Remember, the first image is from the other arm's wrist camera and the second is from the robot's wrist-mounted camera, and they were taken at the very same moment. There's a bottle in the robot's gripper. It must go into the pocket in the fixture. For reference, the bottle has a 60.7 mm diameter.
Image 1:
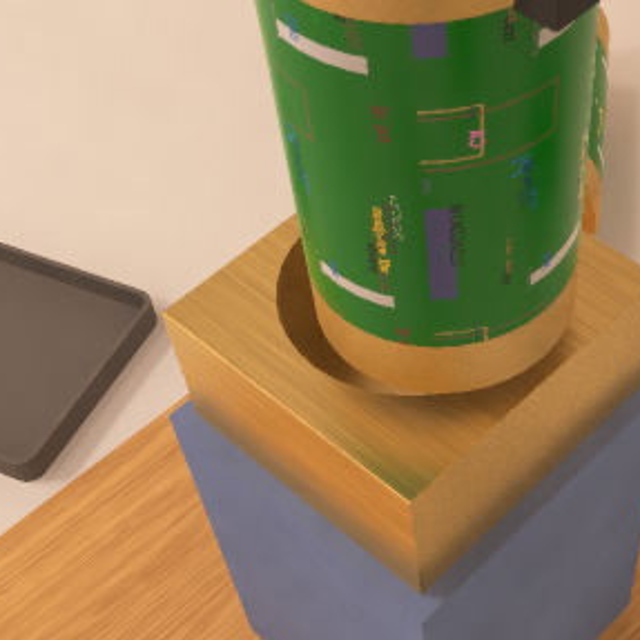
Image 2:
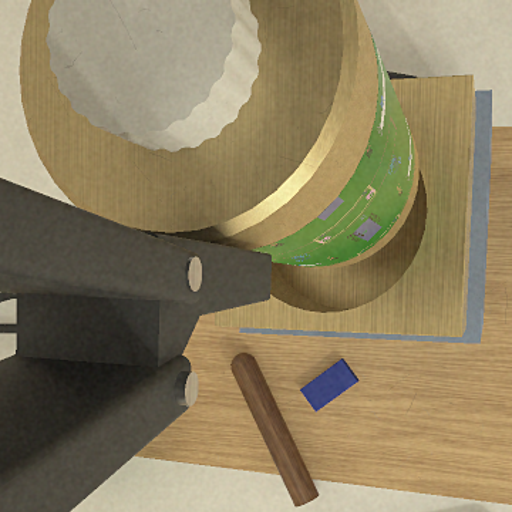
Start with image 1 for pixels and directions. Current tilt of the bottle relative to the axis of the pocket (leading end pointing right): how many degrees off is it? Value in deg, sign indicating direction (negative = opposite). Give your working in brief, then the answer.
Leading end at (445, 294)
50 mm back along its center line: (435, 124)
If it were straight, that would be at (435, 120)
The difference has a component of 0.4 px left
At about 5.04 px/mm, that's 0.4 / 5.04 = 0.1 mm
Its tail end leans asin(0.1 / 50) = 0° that way
=> 0
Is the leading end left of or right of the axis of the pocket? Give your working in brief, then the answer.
Leading end at (445, 294), pocket at (416, 284)
Gap along the axis ≈ 5.5 mm
Pushed straight in, it lands at (445, 310)
Its miss has a component of 27.3 px right
Scale that way ≈ 4.17 px/mm
Offset = 27.3 / 4.17 = 6.5 mm
=> Right
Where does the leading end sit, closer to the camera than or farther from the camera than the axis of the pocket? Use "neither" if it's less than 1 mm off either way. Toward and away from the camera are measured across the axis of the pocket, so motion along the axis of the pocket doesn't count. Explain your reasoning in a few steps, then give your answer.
Image 1: leading end at (445, 294), pocket at (416, 284)
Image 2: leading end at (326, 176), pocket at (325, 212)
Let g be the gap along the axis, d the offset away from image 1's camera, and s the offset to the right in image 1
s ≈ 6.6 mm
In image 1 it looks -2.9 mm out along the axis: 0.69 g + 0.73 d - 0.01 s = -2.9
In image 2 it looks -10.9 mm across the axis (down is positive): 0.93 d - 0.37 s = -10.9
Solving: g = 5.5 mm, d = -9.1 mm
=> Closer
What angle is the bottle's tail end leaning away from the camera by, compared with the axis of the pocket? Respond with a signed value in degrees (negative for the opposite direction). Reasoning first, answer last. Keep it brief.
If it were straight, the bottle would be seen about 43° from end-on
It's seen about 41° from end-on
Its tail end leans 43 - 41 = 2° closer to the camera, so its leading end points farther from the camera
=> -2
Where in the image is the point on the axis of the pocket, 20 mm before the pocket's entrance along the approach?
(411, 222)
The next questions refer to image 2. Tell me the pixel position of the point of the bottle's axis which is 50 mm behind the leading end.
(286, 145)
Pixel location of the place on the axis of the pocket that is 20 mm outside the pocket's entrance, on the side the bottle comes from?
(310, 206)
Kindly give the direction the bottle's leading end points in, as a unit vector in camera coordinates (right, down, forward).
[0.26, -0.07, 0.96]
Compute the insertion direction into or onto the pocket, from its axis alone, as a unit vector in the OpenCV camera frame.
[0.28, -0.08, 0.96]
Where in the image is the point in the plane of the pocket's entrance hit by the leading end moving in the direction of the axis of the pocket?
(330, 179)
